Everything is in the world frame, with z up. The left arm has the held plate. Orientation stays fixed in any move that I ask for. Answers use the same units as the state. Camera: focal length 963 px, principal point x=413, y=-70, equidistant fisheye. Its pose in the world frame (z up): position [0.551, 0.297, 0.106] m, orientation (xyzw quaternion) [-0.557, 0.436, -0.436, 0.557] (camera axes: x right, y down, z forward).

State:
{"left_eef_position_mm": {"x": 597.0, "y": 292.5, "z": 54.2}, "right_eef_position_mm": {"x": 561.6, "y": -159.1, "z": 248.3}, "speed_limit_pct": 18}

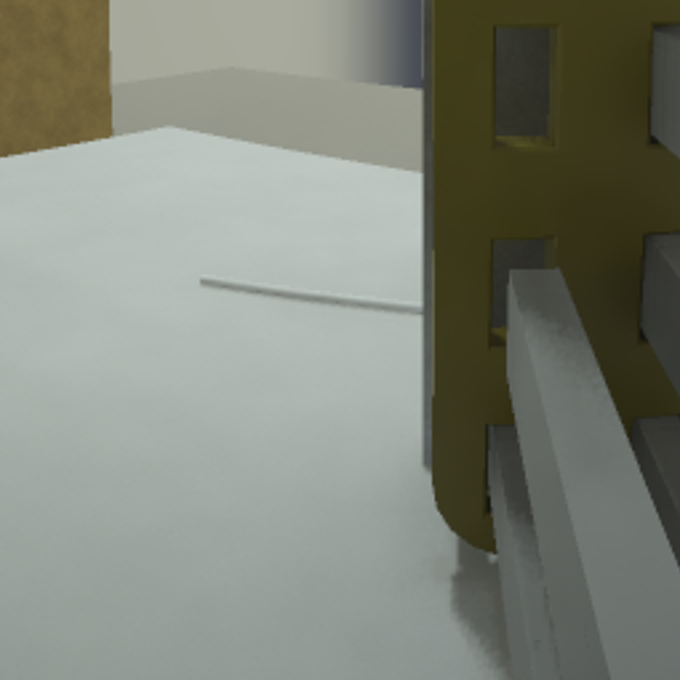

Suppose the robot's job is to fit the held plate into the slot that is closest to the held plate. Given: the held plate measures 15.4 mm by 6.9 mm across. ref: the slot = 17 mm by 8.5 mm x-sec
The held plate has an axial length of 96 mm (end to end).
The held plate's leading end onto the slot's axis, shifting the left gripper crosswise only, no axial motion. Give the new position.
{"x": 596.9, "y": 293.0, "z": 54.4}
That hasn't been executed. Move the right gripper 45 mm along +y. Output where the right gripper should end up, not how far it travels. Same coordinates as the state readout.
{"x": 561.6, "y": -114.1, "z": 248.3}
